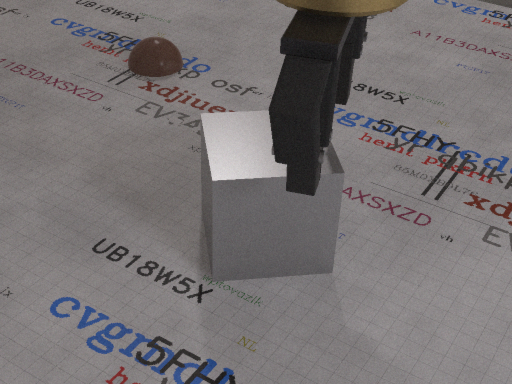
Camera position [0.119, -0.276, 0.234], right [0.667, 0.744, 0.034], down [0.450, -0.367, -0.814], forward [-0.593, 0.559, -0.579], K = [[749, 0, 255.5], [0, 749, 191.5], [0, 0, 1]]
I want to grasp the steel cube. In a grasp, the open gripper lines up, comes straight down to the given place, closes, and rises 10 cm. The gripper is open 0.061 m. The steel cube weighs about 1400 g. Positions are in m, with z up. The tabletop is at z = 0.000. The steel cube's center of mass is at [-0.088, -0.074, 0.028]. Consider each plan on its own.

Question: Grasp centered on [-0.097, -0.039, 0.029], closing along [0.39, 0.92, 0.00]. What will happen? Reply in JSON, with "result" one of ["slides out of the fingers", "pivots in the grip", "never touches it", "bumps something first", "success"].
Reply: {"result": "bumps something first"}

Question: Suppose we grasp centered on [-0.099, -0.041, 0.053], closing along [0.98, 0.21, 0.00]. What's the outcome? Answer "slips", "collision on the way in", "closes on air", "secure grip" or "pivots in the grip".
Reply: slips

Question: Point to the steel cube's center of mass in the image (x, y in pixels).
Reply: [266, 192]
